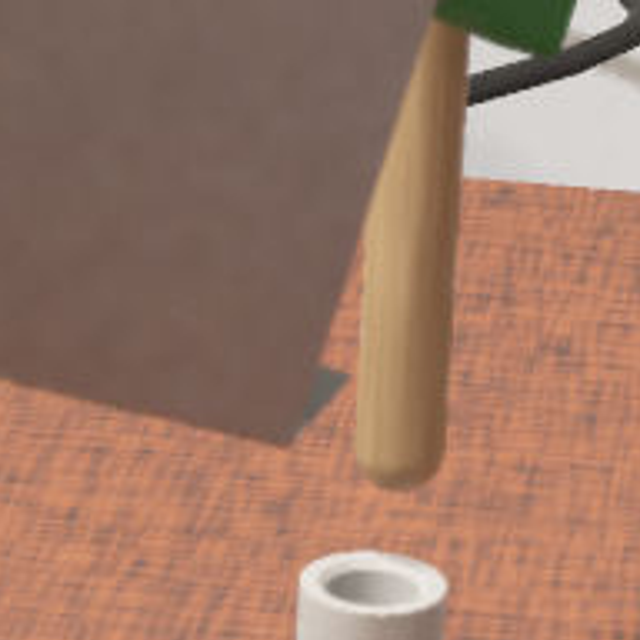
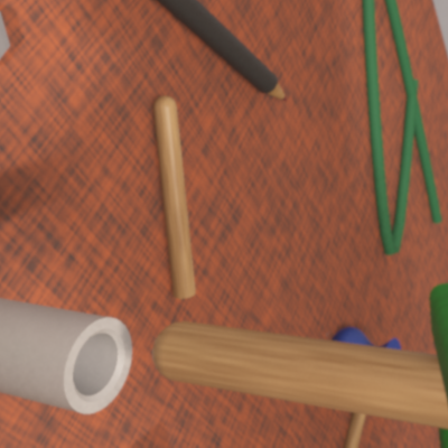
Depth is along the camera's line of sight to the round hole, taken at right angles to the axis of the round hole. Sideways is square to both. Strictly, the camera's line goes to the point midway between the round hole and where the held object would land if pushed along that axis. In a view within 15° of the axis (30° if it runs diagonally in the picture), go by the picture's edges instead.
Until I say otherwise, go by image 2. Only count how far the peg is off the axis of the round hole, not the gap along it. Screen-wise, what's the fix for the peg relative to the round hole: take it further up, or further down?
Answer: Take it further down on the screen.

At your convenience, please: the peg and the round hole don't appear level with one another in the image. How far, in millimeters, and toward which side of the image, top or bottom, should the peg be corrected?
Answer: Toward the bottom, 3 mm

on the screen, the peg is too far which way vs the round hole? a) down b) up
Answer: b

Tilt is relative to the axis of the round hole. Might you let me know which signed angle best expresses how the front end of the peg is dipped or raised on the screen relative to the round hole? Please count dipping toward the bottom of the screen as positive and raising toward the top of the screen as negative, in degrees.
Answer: +2°

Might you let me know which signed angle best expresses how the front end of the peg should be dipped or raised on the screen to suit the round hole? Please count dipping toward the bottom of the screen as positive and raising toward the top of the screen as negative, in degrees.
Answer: -2°

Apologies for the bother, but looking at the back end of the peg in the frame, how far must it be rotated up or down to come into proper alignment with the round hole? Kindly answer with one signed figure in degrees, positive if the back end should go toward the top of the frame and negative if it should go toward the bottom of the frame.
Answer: -2°

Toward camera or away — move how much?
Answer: 2 mm toward the camera.

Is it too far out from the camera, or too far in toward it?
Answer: Too far out from the camera, 2 mm.
